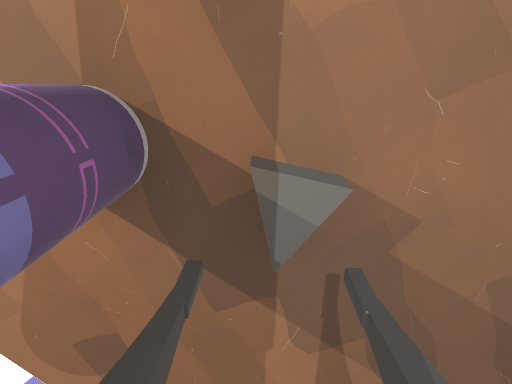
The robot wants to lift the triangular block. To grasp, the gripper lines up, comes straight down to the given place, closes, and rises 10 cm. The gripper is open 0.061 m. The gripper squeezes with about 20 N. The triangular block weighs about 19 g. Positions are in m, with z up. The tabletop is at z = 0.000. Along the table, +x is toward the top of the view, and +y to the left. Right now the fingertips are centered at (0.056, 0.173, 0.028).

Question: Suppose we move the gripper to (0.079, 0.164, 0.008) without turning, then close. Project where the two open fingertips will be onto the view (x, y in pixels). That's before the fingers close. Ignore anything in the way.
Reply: (226, 200) and (356, 206)

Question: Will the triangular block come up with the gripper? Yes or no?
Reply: Yes

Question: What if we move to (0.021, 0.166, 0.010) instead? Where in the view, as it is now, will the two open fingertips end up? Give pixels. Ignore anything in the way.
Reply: (227, 303) and (342, 309)

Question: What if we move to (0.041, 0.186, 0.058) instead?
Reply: (154, 350) and (325, 359)
